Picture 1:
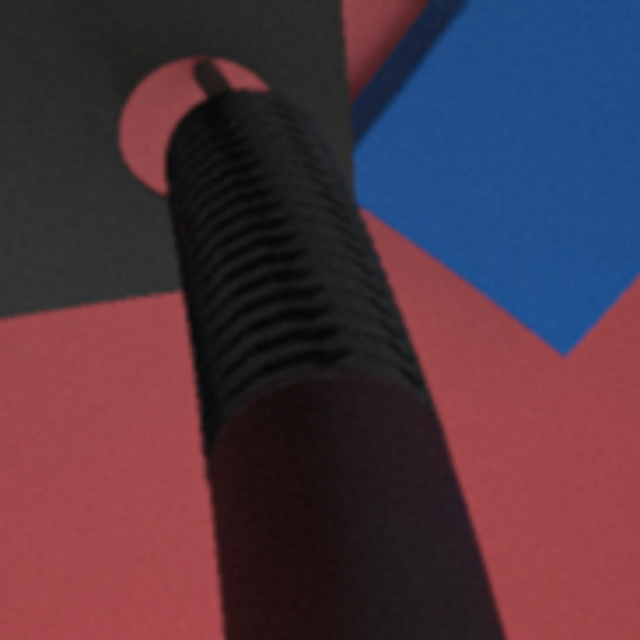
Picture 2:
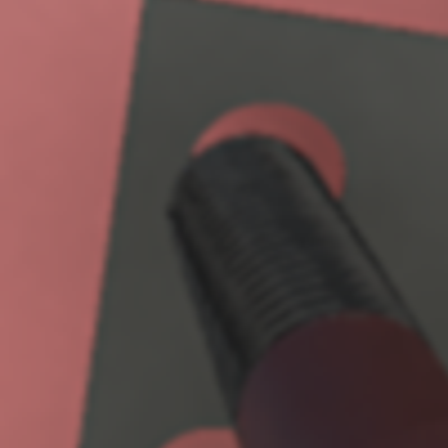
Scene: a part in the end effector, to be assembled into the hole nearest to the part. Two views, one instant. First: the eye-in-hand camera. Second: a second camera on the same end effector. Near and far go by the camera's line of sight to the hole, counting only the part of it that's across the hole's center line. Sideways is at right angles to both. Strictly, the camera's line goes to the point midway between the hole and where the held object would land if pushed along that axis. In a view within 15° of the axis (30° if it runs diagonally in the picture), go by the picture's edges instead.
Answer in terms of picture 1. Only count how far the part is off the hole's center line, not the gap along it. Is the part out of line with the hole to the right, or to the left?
right
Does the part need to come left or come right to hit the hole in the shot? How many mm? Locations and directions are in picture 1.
Left, 2.9 mm
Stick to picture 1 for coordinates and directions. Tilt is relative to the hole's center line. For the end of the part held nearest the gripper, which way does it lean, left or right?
left
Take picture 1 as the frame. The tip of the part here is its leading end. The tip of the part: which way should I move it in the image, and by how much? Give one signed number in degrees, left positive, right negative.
7°
